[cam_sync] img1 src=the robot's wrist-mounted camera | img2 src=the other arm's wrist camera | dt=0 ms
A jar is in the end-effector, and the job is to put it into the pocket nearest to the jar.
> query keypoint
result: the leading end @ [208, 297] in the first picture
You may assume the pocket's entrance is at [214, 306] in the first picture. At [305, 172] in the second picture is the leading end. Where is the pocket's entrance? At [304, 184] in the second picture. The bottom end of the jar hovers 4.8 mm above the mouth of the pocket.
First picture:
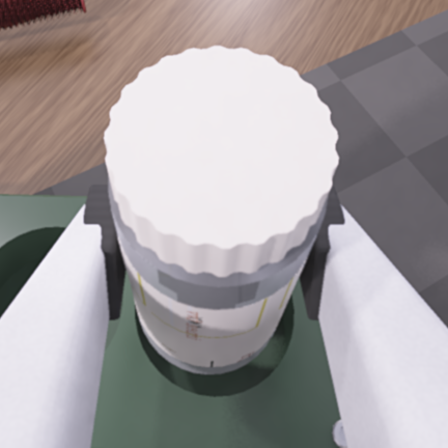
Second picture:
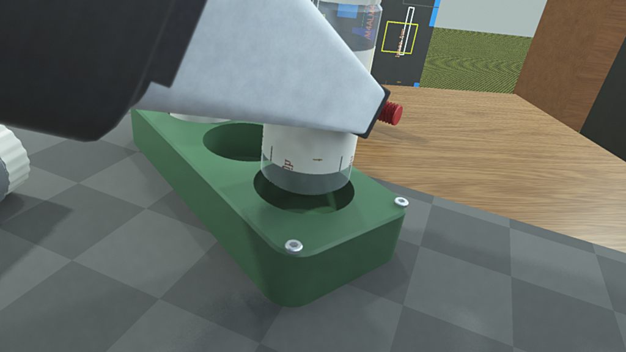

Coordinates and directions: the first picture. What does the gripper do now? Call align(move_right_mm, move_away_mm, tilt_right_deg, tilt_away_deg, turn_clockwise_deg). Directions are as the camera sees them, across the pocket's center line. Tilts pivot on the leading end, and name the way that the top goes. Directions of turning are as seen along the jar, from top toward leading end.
align(2.0, -1.0, 0, 0, 0)
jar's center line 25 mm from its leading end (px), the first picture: [210, 266]
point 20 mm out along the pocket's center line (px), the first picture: [216, 284]
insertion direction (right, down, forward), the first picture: [0.00, 0.61, 0.79]
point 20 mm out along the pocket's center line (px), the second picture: [309, 144]
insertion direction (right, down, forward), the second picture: [-0.12, 0.86, 0.50]
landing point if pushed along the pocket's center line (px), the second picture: [303, 182]
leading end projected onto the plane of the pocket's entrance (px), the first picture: [207, 302]
